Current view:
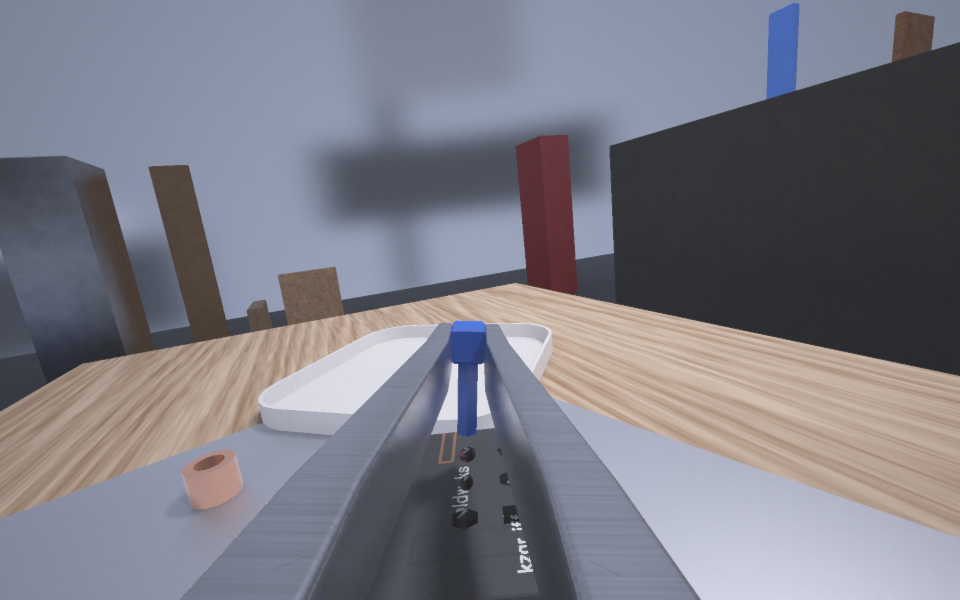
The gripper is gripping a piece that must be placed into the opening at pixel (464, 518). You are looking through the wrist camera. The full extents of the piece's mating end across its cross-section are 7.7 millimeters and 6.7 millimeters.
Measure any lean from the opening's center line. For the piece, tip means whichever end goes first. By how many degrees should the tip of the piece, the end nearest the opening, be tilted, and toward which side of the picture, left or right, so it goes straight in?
7° to the right
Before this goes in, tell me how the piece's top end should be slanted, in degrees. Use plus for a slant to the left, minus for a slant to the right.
+7°
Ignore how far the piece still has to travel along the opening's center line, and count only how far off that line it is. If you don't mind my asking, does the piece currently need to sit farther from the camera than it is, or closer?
closer
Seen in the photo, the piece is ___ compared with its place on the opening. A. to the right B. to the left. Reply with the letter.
A
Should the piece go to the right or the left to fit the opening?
It should go to the left.
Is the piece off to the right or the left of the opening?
It's off to the right.
